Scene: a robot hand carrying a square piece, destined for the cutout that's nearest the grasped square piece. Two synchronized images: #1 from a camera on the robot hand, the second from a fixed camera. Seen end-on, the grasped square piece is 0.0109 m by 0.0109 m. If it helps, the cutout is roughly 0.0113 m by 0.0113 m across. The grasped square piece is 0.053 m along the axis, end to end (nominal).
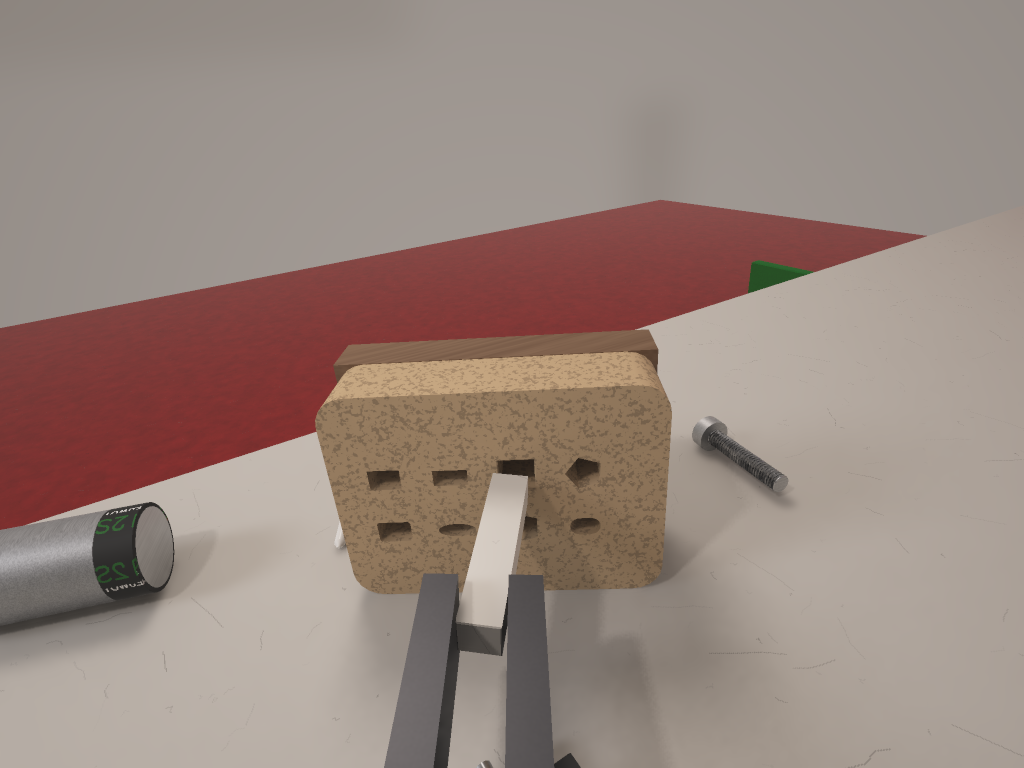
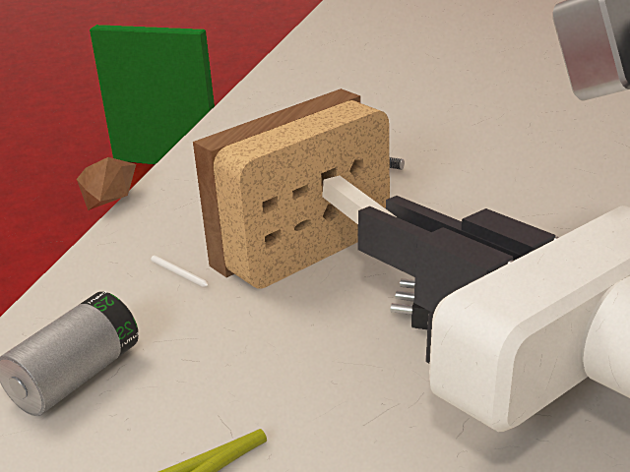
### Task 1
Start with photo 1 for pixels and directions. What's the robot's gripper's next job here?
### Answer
Swing the square piece's back end 6° right and 6° closer to the camera, pivoting on its leading end. Twist it 5° counterclockwise, as seen from its back end. Move the square piece 1.7 mm right and 2.3 mm closer to the camera. Then push it straight in.
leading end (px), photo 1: [510, 487]
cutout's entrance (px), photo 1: [516, 475]
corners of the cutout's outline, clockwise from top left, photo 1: [497, 461], [533, 460], [535, 489], [500, 490]
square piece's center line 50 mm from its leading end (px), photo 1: [480, 630]
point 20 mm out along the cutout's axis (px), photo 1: [514, 517]
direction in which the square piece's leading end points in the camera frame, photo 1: [0.14, -0.53, 0.84]
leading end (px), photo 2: [330, 185]
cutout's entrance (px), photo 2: [329, 179]
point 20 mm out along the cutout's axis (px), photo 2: [353, 191]
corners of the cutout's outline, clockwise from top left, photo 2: [321, 173], [336, 167], [337, 185], [322, 191]
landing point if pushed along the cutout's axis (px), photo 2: [327, 184]
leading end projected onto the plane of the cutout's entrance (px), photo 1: [510, 481]
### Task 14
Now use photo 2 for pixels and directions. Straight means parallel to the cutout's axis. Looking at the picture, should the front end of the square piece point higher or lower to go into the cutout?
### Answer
lower
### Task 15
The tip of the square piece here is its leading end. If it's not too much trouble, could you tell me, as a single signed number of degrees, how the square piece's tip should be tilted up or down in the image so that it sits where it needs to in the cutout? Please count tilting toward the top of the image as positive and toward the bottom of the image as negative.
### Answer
-8°
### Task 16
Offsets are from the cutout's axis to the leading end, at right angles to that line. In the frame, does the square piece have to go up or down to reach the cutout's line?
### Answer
It has to go up in the frame.
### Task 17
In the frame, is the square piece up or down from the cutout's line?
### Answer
It's down from the line in the frame.
